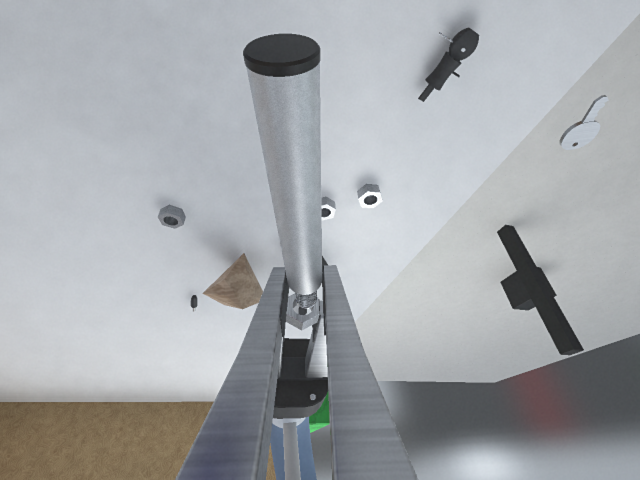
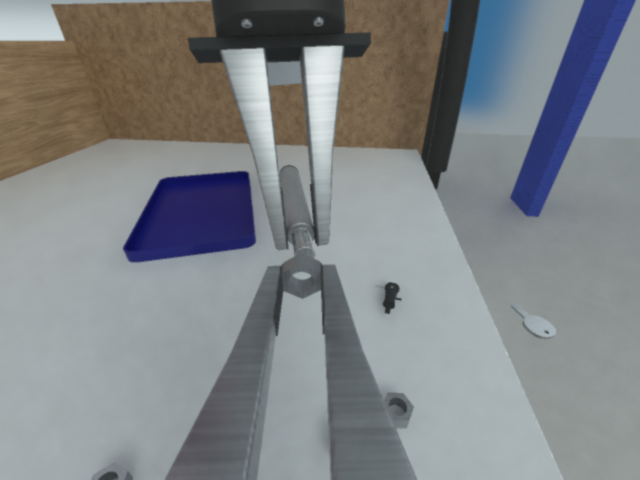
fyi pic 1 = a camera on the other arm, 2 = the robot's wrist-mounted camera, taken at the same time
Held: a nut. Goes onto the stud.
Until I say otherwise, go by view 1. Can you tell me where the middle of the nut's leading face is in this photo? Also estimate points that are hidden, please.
[302, 305]
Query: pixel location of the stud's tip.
[306, 299]
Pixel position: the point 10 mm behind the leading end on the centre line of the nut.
[301, 313]
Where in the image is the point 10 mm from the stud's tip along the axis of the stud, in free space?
[307, 307]
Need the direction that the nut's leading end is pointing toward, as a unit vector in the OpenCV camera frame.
[0.12, -0.65, -0.75]
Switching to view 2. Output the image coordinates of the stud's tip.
[305, 255]
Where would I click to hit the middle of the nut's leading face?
[302, 270]
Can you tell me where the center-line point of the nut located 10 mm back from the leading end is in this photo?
[301, 281]
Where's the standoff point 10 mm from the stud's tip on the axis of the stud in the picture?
[307, 266]
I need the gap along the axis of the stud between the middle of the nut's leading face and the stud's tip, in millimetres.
10.7 mm
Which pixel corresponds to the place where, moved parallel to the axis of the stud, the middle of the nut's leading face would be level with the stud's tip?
[300, 258]
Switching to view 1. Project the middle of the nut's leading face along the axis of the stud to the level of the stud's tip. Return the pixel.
[301, 297]
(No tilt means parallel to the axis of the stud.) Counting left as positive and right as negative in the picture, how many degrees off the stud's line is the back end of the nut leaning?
8°
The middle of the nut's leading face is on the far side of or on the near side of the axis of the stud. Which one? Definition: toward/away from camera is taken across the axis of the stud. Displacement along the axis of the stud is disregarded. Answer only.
far side
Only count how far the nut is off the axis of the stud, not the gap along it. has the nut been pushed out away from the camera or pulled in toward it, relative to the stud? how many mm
pushed out away from the camera, 1.7 mm
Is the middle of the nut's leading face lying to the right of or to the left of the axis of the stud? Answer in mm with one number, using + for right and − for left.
-2.7
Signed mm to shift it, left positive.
-2.7 mm
